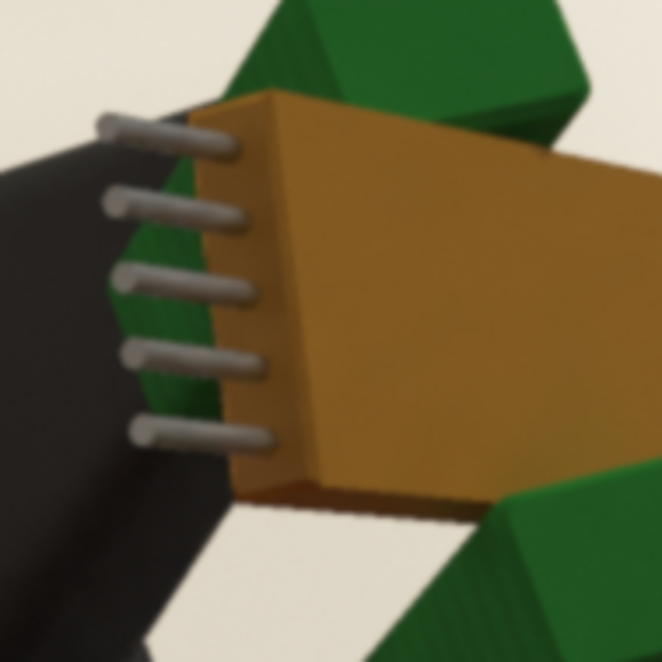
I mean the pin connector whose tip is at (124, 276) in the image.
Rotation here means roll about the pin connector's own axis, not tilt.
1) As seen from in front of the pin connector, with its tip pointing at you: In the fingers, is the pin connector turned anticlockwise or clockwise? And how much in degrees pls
15° clockwise
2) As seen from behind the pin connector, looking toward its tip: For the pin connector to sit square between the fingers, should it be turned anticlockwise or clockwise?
clockwise
